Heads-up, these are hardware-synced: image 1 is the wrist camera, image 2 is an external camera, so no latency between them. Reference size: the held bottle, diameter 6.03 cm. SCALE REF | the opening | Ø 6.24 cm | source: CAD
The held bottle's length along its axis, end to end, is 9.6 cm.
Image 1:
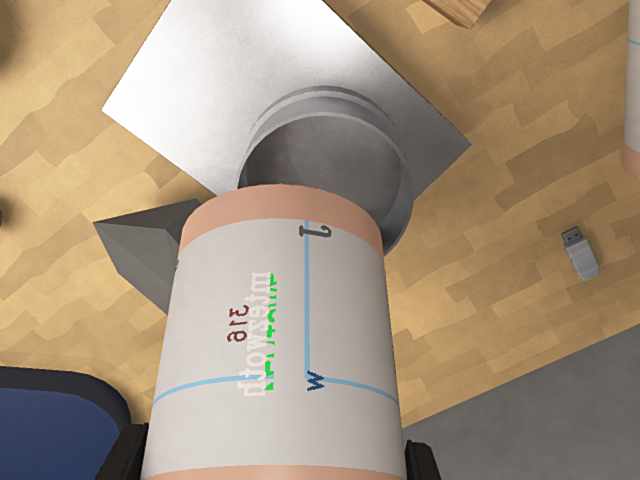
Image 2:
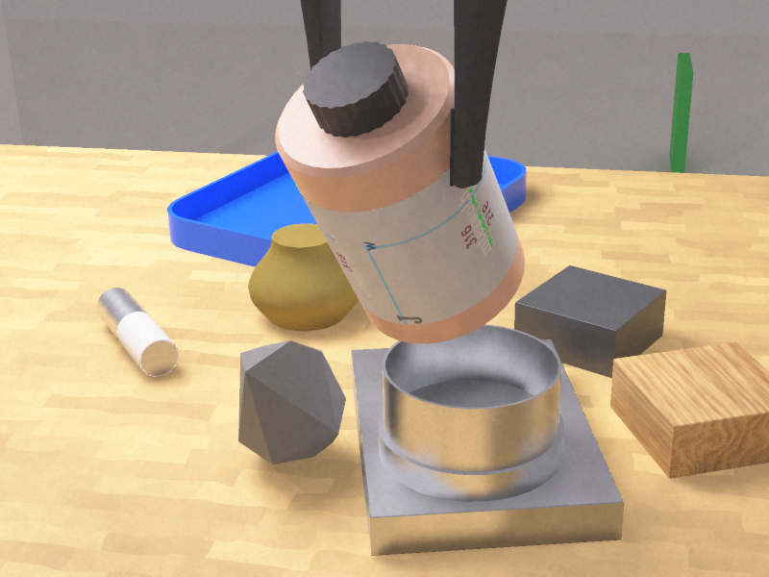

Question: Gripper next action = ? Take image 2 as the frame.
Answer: Swing the held bottle's rear end 17 deg right and 23 deg to the far side, pivoting on its leading end. Shift the held bottle 10.0 mm right and 7.5 mm to the near side. Then guide it straight in.
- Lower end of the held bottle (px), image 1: (282, 243)
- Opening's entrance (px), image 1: (323, 202)
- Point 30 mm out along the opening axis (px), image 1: (323, 241)
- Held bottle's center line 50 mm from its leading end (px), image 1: (278, 409)
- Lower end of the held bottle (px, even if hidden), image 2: (444, 280)
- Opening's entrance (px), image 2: (471, 363)
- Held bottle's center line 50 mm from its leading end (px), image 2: (398, 182)
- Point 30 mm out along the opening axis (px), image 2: (472, 288)
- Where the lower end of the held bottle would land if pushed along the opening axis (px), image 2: (444, 353)
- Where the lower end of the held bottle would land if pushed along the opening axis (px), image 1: (289, 205)
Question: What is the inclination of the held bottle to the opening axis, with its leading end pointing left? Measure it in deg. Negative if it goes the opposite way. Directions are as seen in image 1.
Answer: 4
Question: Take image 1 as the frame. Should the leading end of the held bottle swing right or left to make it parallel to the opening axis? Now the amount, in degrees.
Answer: Right, 4 deg
